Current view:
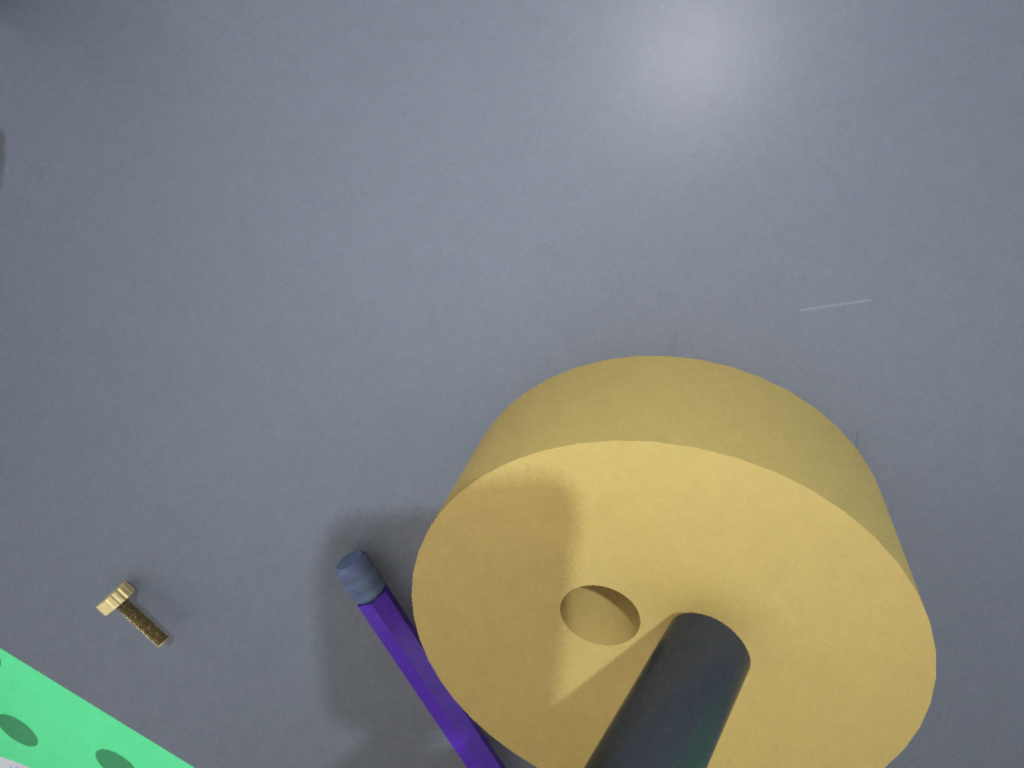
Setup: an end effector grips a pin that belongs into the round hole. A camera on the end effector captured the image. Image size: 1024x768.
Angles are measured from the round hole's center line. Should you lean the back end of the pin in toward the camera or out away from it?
toward

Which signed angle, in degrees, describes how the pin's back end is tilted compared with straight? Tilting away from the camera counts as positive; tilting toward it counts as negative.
+2°

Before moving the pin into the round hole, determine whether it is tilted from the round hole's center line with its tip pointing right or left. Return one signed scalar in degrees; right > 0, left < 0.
20

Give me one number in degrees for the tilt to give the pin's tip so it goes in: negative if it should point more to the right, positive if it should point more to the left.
+20°
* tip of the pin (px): x=710, y=641
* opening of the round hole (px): x=599, y=616
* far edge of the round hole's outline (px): x=598, y=644
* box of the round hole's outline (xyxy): [560, 585, 640, 645]
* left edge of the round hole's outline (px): x=560, y=608
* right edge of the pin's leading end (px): x=744, y=657
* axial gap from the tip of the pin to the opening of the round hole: 3 mm
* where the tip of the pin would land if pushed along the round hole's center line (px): x=710, y=627
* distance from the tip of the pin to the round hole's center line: 17 mm
